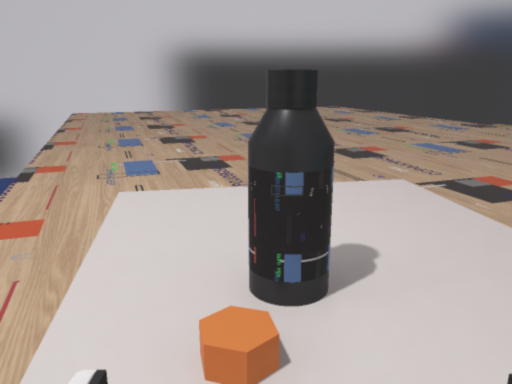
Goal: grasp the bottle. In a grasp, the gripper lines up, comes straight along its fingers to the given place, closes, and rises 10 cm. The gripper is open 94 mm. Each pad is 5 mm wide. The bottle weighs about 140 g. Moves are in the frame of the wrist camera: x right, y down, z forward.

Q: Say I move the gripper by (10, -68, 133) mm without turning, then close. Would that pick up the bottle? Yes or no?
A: Yes

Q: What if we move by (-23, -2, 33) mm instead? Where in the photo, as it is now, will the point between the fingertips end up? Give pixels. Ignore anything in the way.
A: (219, 327)

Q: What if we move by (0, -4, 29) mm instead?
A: (294, 326)
